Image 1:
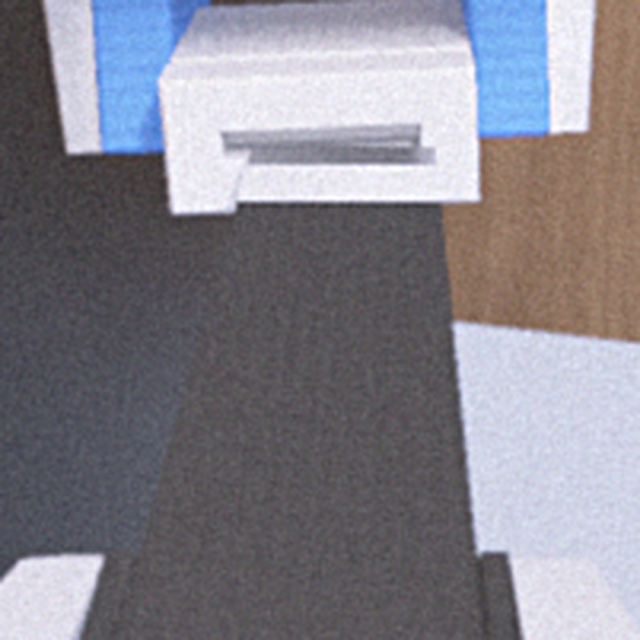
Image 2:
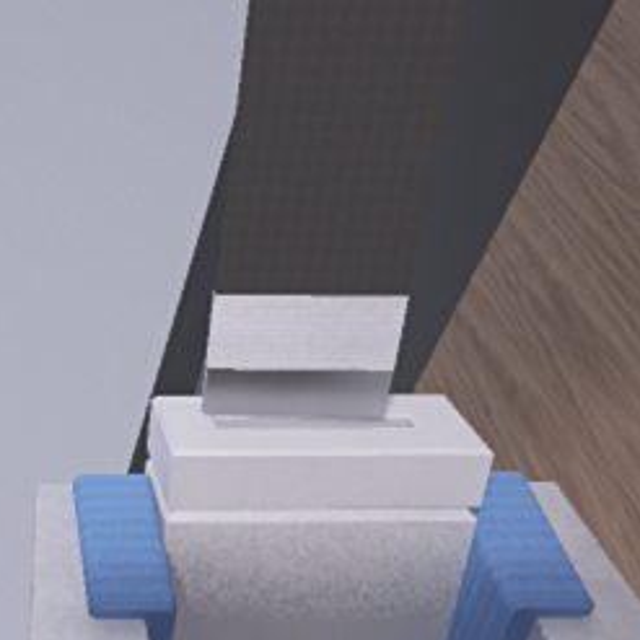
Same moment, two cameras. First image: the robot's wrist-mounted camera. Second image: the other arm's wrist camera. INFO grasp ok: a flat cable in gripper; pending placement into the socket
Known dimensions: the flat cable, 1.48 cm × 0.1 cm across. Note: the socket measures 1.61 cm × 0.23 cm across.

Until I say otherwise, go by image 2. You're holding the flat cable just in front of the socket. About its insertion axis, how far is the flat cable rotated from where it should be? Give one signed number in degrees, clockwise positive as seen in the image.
+3°

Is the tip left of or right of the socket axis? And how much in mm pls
Left, 2.0 mm

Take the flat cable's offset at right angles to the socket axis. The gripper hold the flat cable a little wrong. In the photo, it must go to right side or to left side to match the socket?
Right side

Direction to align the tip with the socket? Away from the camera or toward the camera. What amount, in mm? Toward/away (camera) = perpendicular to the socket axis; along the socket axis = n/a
Toward, 0.1 mm

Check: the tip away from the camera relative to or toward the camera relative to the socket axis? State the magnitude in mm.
Away, 0.1 mm
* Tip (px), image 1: [343, 152]
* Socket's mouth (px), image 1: [320, 143]
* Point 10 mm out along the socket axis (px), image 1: [313, 194]
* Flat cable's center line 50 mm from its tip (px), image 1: [303, 609]
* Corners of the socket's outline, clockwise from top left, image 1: [219, 134], [419, 125], [420, 152], [221, 161]
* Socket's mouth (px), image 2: [315, 421]
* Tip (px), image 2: [291, 412]
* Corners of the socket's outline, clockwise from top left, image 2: [215, 416], [409, 414], [417, 426], [220, 427]
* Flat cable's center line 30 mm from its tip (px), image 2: [354, 16]
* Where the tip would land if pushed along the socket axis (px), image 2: [291, 417]
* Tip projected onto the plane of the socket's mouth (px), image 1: [343, 150]

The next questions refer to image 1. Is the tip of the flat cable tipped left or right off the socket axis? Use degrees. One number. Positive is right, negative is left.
0
